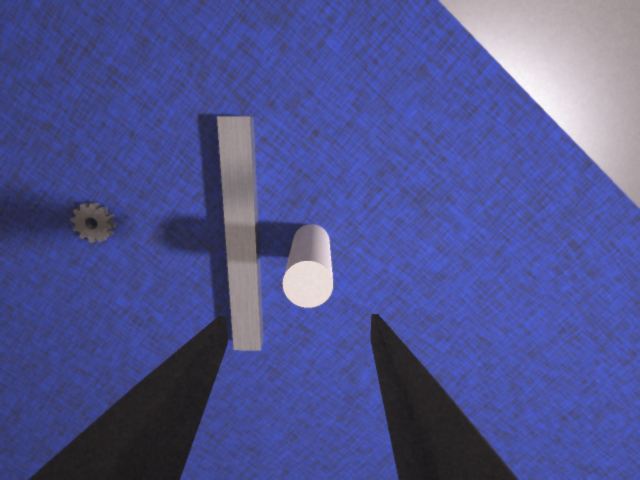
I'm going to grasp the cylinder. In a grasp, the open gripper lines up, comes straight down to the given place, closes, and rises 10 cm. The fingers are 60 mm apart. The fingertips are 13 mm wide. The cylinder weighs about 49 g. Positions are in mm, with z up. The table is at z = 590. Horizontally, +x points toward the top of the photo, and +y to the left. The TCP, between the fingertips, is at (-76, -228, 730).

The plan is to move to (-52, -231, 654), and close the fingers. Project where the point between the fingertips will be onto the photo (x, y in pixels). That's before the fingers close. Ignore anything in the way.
(310, 228)

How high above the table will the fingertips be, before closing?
64 mm

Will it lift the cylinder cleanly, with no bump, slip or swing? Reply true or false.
false
